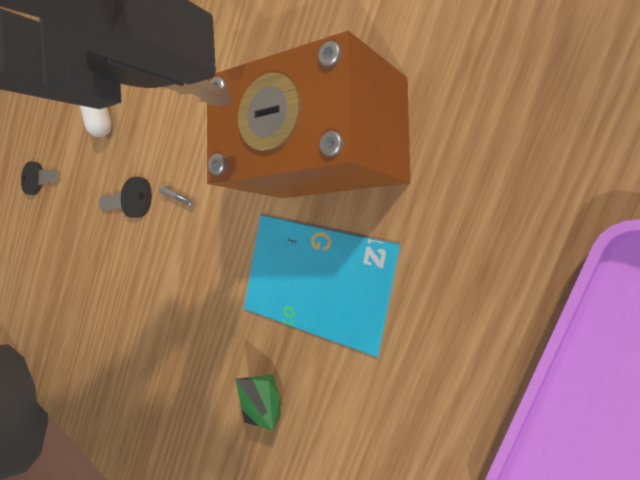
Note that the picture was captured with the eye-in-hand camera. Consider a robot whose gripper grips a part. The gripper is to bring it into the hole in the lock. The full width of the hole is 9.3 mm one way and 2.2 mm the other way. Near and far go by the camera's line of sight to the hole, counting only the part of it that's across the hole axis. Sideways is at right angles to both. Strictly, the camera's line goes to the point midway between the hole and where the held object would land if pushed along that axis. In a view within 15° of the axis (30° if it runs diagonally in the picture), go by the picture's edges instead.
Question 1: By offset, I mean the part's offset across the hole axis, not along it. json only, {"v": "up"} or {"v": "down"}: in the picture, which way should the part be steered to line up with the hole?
{"v": "up"}
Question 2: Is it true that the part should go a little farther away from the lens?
No
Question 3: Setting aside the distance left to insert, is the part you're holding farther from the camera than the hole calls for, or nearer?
Farther
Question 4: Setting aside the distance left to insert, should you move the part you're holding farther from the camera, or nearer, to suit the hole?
Nearer
